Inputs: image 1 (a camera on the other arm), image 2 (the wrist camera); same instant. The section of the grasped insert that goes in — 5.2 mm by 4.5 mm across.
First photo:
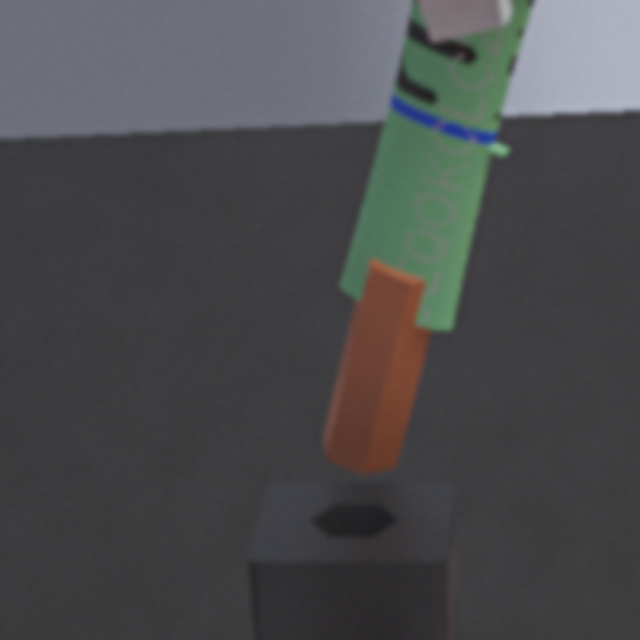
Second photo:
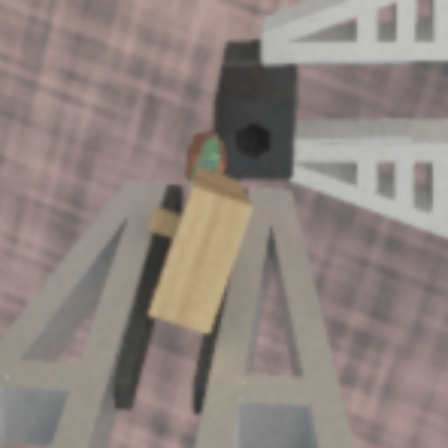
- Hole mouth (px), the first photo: (354, 520)
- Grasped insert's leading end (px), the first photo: (358, 454)
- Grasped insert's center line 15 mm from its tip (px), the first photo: (410, 247)
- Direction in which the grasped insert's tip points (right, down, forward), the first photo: [-0.25, 0.85, 0.46]
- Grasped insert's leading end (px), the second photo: (205, 148)
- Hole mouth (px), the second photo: (253, 140)
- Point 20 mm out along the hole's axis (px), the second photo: (243, 214)
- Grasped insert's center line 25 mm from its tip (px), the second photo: (204, 191)
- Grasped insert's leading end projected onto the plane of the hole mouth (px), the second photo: (206, 143)
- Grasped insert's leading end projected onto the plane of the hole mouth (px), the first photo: (359, 475)
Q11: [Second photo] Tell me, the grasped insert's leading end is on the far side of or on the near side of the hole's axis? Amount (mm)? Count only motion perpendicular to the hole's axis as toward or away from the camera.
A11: 1.3 mm to the far side
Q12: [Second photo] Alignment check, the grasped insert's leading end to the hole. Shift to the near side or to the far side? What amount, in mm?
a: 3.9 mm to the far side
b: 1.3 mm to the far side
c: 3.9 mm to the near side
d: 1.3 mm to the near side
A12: d
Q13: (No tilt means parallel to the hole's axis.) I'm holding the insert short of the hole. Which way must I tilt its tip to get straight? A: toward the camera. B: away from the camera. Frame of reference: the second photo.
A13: A
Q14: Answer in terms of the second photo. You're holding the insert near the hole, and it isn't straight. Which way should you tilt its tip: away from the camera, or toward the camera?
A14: toward
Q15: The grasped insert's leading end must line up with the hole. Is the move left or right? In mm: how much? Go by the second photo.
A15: 6.3 mm right
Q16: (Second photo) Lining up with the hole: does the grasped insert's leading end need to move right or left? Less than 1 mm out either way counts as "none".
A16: Right
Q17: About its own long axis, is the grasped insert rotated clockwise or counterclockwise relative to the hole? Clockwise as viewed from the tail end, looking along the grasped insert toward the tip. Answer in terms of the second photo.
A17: Clockwise
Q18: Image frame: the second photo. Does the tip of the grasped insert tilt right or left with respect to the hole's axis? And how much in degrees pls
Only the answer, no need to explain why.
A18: 2° left
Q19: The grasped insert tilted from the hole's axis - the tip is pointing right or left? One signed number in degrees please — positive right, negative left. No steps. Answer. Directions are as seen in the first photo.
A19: -14
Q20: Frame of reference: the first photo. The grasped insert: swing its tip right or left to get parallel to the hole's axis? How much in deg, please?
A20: 14° right
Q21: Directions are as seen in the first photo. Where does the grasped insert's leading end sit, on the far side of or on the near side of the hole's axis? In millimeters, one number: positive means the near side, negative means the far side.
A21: -6.4
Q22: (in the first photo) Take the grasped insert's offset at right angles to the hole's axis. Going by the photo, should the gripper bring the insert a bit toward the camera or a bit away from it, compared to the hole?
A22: A bit toward the camera, 6.4 mm.
